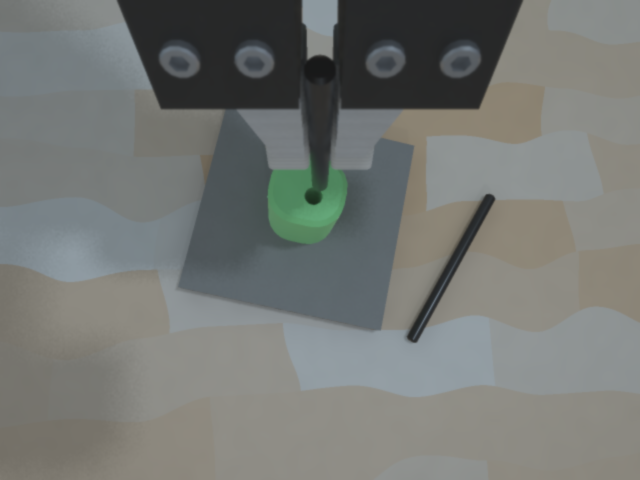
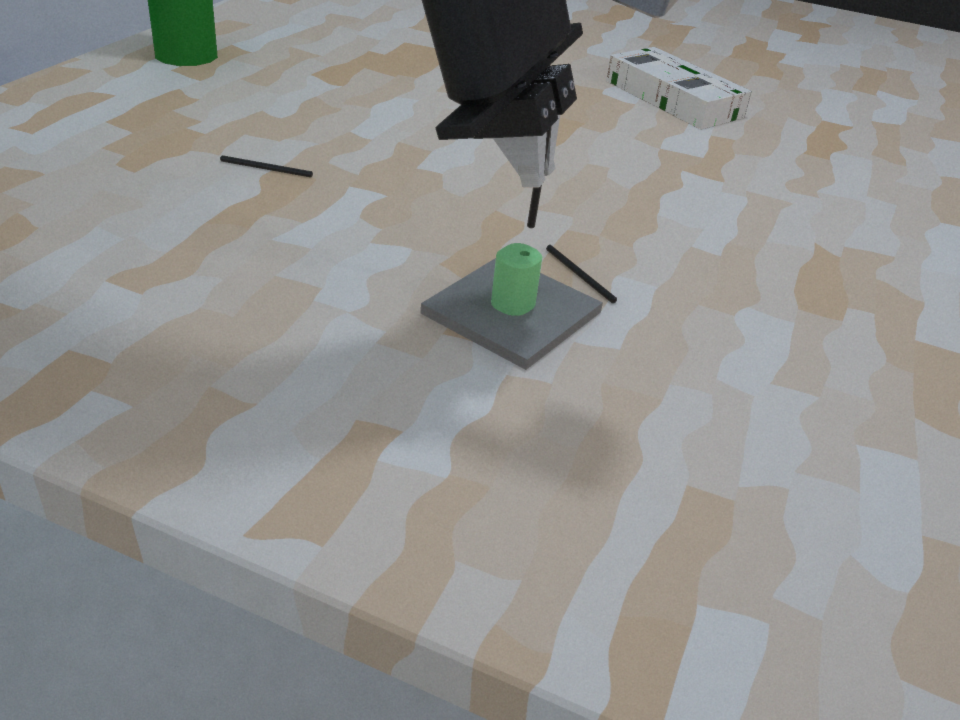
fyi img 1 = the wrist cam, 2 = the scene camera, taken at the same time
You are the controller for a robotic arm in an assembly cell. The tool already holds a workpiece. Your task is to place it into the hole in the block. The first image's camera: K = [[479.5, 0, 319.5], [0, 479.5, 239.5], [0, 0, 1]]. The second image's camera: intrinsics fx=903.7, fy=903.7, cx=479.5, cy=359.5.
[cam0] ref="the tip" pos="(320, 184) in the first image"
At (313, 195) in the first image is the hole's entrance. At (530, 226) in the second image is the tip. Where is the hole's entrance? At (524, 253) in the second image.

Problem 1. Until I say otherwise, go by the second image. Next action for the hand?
Swing the workpiece's rear end 6° farther from the camera, pivoting on its tip. Shift the workpiece 1 mm left. Then guide it straight in.

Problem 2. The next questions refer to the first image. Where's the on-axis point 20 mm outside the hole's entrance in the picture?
(320, 174)

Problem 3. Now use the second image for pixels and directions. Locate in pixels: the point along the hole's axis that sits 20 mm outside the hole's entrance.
(529, 217)

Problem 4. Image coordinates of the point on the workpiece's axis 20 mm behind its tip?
(536, 192)

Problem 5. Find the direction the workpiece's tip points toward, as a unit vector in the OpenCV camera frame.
[-0.09, 0.72, 0.69]

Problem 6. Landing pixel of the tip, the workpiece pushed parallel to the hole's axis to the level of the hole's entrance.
(527, 253)

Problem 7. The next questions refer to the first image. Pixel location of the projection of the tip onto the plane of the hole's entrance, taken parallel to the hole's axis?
(314, 199)
